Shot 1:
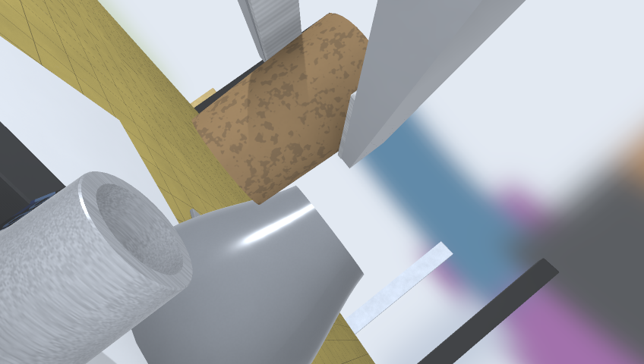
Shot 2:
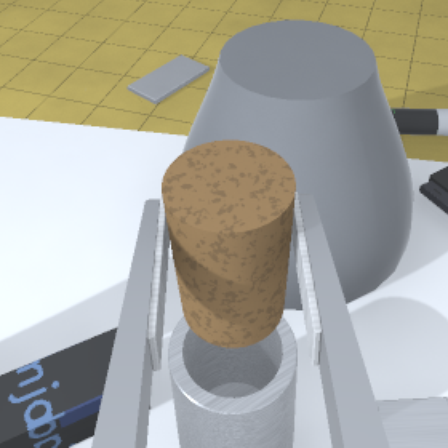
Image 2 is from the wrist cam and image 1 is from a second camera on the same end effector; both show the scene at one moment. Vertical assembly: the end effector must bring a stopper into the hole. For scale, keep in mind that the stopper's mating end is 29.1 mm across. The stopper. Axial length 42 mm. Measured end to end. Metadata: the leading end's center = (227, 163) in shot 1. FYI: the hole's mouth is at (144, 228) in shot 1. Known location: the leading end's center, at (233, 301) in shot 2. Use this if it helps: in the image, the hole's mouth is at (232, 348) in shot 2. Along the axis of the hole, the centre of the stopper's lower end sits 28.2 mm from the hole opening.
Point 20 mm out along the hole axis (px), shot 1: (206, 183)
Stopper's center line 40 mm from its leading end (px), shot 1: (349, 74)
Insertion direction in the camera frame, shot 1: [-0.79, 0.60, -0.09]
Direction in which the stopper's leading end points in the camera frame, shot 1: [-0.79, 0.60, -0.09]
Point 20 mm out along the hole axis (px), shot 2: (230, 305)
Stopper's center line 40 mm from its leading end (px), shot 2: (228, 189)
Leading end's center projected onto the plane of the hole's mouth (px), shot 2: (235, 364)
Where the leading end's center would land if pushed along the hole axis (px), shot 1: (135, 230)

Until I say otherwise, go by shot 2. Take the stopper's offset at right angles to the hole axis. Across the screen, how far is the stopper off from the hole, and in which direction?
0.7 mm to the right

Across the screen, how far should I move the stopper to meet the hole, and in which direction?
0.7 mm to the left

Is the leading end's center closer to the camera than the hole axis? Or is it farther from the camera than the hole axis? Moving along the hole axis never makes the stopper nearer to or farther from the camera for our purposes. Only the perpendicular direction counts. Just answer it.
Closer

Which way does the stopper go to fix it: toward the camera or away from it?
Away from the camera, 5.0 mm.
